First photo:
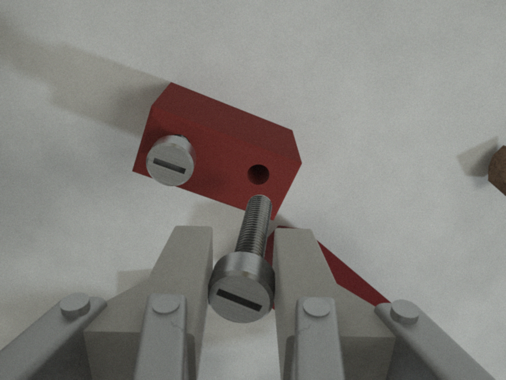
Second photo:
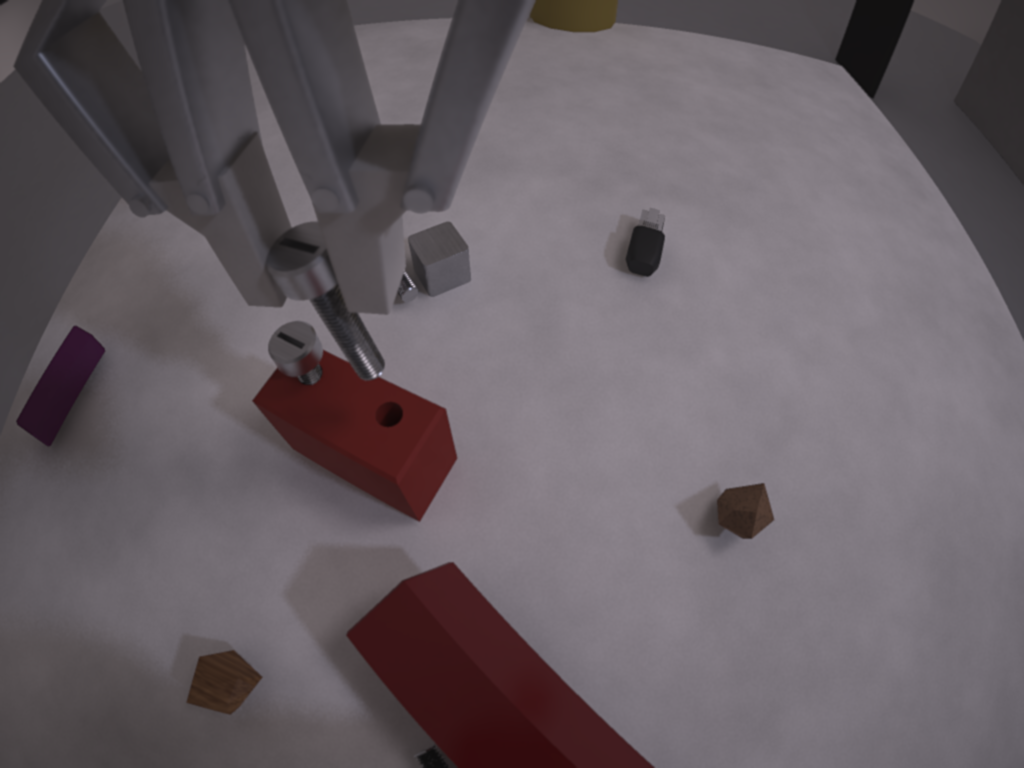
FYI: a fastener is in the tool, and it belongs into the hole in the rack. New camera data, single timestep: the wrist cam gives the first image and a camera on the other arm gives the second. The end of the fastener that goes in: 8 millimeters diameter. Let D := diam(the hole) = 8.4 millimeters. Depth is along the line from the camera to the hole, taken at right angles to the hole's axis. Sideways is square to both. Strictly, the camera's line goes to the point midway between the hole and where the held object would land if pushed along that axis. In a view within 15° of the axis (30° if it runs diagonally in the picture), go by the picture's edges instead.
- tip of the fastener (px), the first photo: [259, 205]
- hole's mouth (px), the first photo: [258, 174]
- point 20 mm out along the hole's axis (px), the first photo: [259, 200]
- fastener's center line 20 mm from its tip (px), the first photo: [252, 240]
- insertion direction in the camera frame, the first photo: [-0.01, -0.46, 0.89]
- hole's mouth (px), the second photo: [389, 414]
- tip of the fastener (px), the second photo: [371, 367]
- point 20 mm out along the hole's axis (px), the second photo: [374, 379]
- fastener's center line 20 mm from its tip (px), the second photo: [341, 319]
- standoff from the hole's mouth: 24.3 mm
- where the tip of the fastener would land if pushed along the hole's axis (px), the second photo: [389, 412]
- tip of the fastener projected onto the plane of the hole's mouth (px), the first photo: [258, 172]
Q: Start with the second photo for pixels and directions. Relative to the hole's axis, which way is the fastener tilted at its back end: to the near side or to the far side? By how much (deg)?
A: 4 deg to the far side
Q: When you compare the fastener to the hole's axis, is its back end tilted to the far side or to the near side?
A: far side
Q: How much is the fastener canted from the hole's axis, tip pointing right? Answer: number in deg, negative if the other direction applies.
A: +6
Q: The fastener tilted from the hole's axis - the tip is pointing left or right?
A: right
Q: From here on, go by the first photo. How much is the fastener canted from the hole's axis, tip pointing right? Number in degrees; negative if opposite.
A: +7
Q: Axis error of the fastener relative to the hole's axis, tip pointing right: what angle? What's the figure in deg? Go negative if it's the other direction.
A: +7
